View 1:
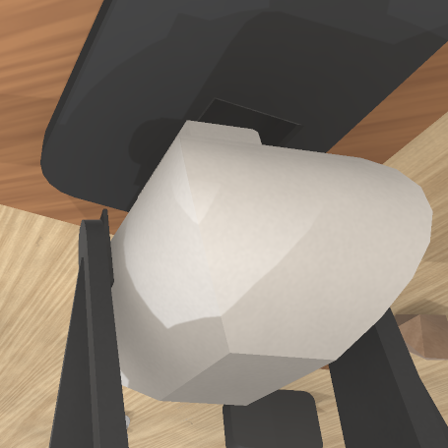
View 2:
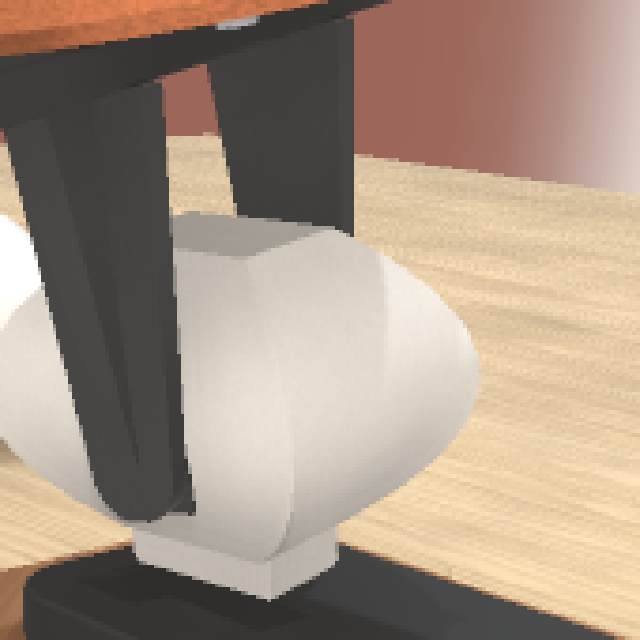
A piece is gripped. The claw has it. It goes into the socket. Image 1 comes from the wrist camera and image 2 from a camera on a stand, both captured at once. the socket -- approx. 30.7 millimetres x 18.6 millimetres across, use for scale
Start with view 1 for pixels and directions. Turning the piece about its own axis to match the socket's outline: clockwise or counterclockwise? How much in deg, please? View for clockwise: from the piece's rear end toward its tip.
4° clockwise

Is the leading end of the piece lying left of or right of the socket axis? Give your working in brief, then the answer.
Tip at [190, 165], socket at [215, 163]
Gap along the axis ≈ 3.8 mm
Pushed straight in, it lands at [189, 152]
Its miss has a component of 24.2 px left
Scale that way ≈ 4.77 px/mm
Offset = 24.2 / 4.77 = 5.1 mm
Answer: left

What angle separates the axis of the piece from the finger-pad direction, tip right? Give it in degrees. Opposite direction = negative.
0

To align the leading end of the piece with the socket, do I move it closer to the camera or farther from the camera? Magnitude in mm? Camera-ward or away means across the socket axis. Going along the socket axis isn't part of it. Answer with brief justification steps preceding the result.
View 1: tip at [190, 165], socket at [215, 163]
View 2: tip at [234, 563], socket at [196, 595]
Let g be the gap along the axis, d the offset away from view 1's camera, and s the offset to the right in view 1
s ≈ -5.1 mm
In view 1 it looks -0.3 mm out along the axis: 0.73 g + 0.68 d + 0.02 s = -0.3
In view 2 it looks 5.4 mm across the axis (right is positive): -0.98 d - 0.19 s = 5.4
Solving: g = 3.9 mm, d = -4.5 mm
Answer: 4.5 mm farther

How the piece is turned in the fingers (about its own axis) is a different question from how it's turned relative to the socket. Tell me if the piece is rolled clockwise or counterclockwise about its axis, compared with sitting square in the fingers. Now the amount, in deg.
10° clockwise

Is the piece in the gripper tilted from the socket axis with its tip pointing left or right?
left

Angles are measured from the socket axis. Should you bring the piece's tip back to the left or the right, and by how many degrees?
The right, 6°

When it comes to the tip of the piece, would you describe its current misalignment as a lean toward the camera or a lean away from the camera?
Toward

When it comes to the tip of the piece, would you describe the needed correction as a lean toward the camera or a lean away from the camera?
Away
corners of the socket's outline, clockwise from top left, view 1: [215, 101], [298, 127], [214, 213], [145, 193]
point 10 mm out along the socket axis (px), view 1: [218, 197]
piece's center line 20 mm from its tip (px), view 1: [208, 243]
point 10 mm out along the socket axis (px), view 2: [200, 530]
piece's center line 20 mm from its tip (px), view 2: [227, 434]
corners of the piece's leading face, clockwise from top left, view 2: [139, 561], [202, 531], [332, 566], [270, 600]
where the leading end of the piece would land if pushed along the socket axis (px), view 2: [233, 588]

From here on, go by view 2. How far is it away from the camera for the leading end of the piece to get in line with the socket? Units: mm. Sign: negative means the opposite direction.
-4.2

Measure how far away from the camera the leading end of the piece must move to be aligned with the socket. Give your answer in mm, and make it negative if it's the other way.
-4.2
